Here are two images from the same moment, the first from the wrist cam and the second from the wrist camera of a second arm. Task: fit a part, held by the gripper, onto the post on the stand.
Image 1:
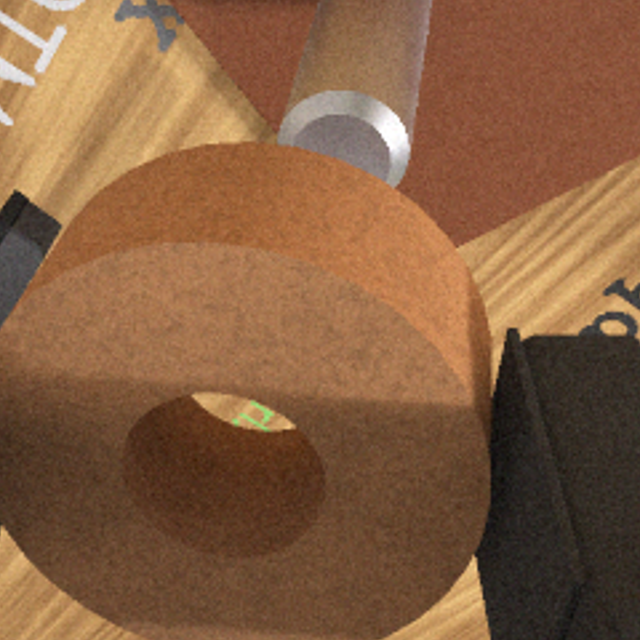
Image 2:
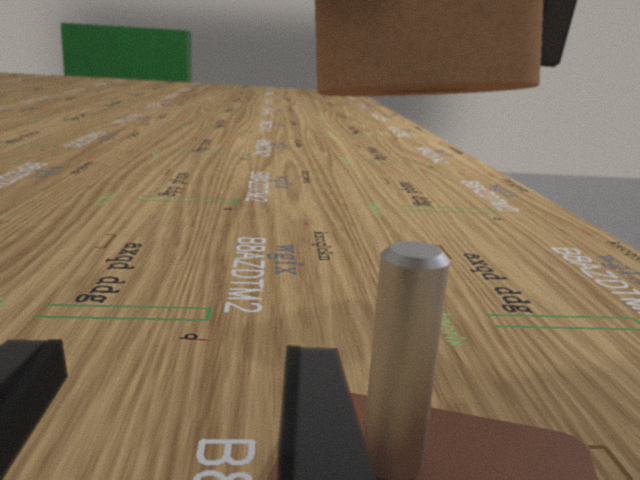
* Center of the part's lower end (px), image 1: x=259, y=357
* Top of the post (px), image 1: x=340, y=159
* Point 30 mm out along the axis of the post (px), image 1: x=305, y=315
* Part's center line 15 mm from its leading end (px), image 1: x=232, y=447
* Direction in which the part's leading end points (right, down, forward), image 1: [0.18, -0.59, 0.79]
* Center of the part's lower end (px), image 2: x=424, y=91
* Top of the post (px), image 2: x=415, y=249
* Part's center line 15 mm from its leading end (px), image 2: x=425, y=16
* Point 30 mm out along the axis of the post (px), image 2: x=430, y=119
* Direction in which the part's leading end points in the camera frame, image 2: [0.03, 0.98, 0.19]
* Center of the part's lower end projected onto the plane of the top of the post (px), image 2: x=407, y=252
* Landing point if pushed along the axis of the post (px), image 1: x=309, y=164

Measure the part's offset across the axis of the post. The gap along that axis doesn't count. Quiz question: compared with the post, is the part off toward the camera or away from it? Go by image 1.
Away from it

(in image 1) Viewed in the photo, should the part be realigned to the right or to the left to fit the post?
Right

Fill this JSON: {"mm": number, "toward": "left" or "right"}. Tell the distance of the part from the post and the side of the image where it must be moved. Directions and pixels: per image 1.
{"mm": 3.5, "toward": "right"}

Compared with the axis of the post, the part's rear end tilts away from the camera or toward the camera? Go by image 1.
Toward

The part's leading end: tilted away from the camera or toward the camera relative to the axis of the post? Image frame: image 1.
Away
